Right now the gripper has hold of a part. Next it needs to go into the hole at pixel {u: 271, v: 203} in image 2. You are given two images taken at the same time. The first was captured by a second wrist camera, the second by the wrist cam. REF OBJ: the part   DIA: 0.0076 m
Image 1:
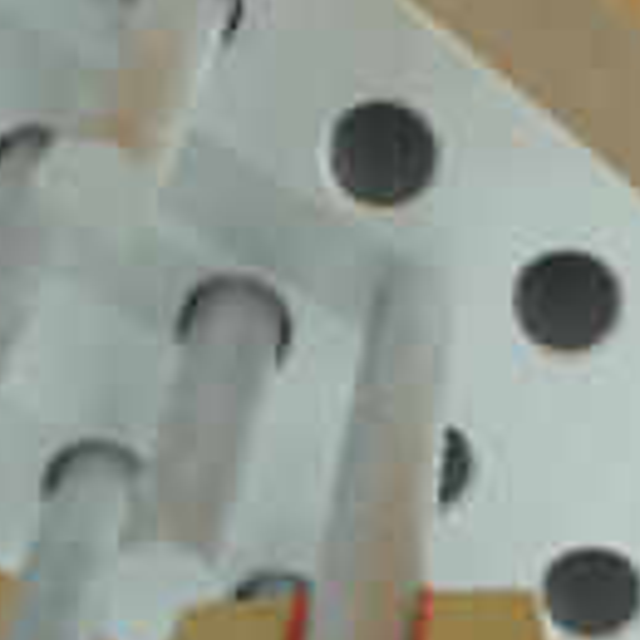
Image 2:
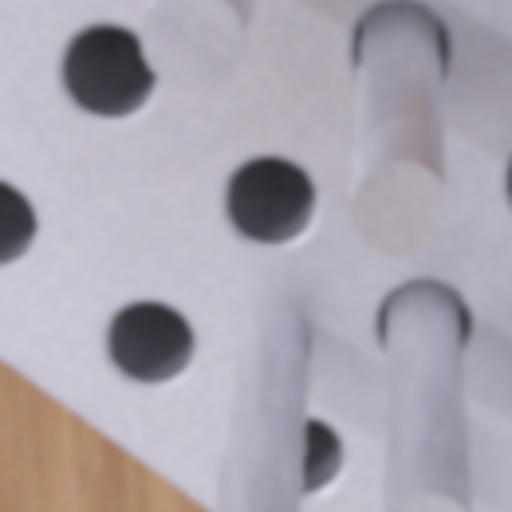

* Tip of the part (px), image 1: (415, 314)
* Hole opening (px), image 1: (418, 467)
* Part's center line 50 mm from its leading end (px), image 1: (369, 590)
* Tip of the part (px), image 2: (274, 339)
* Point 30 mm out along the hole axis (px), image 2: (252, 315)
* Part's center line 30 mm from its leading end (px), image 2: (261, 466)
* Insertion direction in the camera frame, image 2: [-0.01, -0.49, 0.87]
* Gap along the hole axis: 0.2 mm
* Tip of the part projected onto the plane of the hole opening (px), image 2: (274, 338)
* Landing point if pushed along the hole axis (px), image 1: (415, 313)

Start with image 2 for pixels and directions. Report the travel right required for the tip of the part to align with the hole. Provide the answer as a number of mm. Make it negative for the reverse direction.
-2.4

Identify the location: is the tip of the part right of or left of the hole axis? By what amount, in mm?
Right, 2.4 mm

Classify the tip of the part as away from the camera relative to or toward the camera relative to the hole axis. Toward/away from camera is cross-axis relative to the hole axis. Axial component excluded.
Away

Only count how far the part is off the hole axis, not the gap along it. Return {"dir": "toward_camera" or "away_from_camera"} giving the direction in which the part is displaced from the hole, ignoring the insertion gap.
{"dir": "away_from_camera"}

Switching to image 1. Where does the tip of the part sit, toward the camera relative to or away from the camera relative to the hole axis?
Toward

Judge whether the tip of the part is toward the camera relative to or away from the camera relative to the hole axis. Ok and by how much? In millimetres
Toward, 14.3 mm
